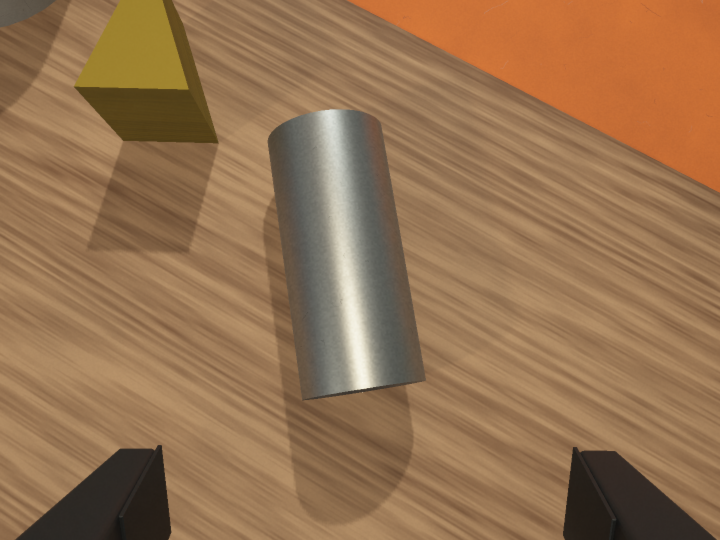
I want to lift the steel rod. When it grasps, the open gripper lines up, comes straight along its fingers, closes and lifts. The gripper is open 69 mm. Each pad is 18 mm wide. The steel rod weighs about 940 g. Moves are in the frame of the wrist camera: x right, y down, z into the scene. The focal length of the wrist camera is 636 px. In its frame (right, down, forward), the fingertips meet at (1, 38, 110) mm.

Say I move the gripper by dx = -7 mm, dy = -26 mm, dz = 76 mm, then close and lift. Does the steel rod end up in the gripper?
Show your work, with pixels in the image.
Open fingertips: (221, 309) and (458, 309)
Their height above the table: 50 mm
Way in: clear.
Between the pads: nothing. They close 6 mm short of it.
Answer: No.
